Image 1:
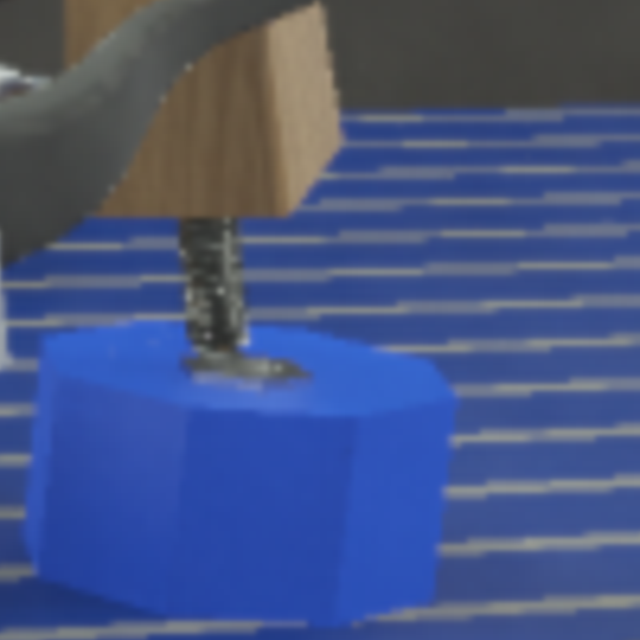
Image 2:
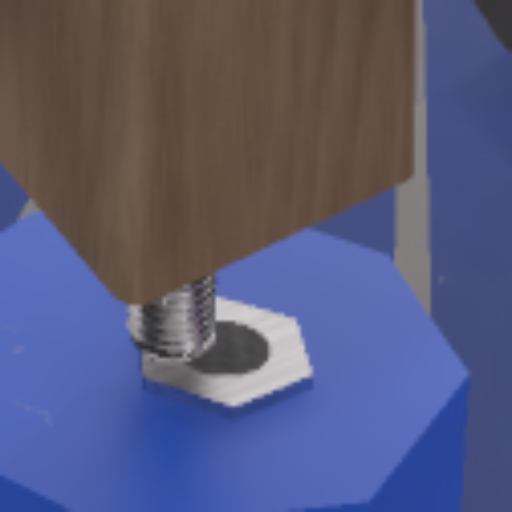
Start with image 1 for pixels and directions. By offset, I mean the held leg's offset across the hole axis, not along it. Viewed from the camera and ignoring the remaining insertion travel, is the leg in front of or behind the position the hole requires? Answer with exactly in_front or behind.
behind

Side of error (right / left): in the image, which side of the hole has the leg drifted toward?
Left

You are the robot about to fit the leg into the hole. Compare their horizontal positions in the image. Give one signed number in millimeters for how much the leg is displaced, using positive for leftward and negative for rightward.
+4 mm

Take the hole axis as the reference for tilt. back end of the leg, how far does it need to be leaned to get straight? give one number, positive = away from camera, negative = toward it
+10.3°

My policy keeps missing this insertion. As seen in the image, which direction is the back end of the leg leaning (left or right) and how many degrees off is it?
Left, 9.8 degrees

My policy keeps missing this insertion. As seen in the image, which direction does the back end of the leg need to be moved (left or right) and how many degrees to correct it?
Right, 9.8 degrees
